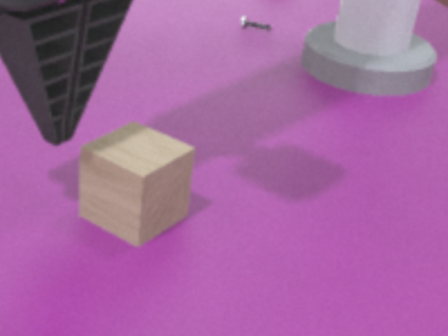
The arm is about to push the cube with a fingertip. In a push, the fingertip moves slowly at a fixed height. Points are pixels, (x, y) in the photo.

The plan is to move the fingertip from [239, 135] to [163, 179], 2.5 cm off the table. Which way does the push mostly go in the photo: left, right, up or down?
left

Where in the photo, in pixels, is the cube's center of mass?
[135, 182]

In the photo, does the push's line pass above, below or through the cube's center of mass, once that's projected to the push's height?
Below it

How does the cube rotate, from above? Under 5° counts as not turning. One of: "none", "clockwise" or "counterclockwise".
clockwise
